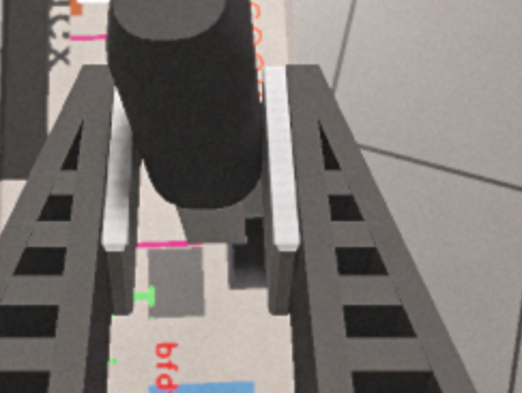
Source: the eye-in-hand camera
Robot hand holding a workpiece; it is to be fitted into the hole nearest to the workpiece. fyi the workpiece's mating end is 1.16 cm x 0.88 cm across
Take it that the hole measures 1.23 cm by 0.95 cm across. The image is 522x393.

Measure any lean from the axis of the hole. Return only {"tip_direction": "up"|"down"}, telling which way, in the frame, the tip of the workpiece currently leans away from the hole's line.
{"tip_direction": "down"}
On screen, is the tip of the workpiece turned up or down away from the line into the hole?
down
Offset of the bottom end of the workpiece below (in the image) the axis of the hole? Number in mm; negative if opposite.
4
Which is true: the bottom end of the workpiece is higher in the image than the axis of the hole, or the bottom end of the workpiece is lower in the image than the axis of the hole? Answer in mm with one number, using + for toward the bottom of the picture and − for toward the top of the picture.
4
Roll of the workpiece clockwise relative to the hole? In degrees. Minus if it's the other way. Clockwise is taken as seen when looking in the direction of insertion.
2
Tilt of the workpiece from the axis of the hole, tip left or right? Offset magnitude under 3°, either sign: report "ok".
Right
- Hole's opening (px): (251,249)
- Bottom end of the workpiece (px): (216,195)
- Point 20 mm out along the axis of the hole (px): (255,235)
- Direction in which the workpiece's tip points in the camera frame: [0.09, 0.54, 0.84]
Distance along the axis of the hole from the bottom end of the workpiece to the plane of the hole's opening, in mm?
Hard to tell from nearly end-on: roughly 72 to 94 mm. A look from the side would help.
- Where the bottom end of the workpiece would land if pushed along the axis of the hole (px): (214,271)
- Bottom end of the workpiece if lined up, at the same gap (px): (277,160)
